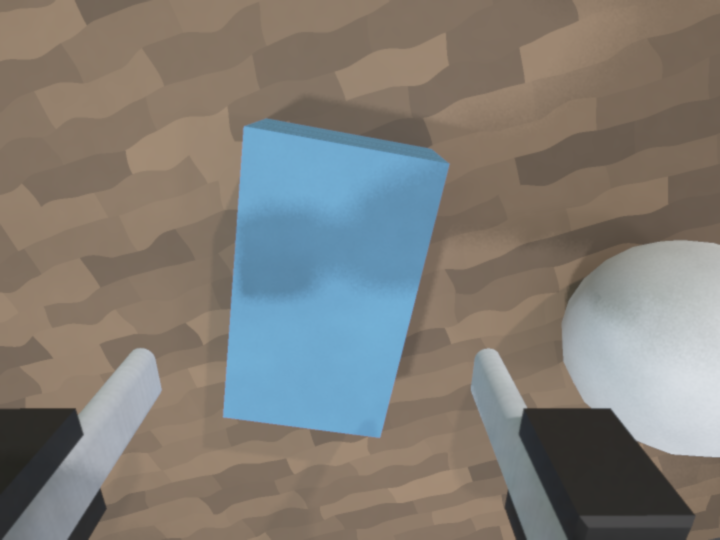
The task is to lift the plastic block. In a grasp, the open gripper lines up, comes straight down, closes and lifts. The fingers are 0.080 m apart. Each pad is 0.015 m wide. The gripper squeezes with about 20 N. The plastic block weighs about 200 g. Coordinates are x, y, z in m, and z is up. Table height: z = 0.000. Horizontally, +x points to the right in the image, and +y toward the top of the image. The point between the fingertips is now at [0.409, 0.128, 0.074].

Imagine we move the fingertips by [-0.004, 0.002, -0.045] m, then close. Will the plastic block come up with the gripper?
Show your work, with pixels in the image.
Open fingertips: [201, 287] and [429, 288]
Their height above the table: 0.028 m
Way in: clear.
The fingers overlap it by 0.006 m from their tips.
Width at the pads: 0.063 m
Once gripped, the pads press on it about 10° from head-on.
Weight: about 200 g
Center of mass: [325, 285], 0.004 m horizontally from the middle of where it's gripped
The pads can hold that.
Answer: Yes.

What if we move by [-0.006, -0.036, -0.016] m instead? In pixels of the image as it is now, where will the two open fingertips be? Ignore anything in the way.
[182, 435] and [430, 435]
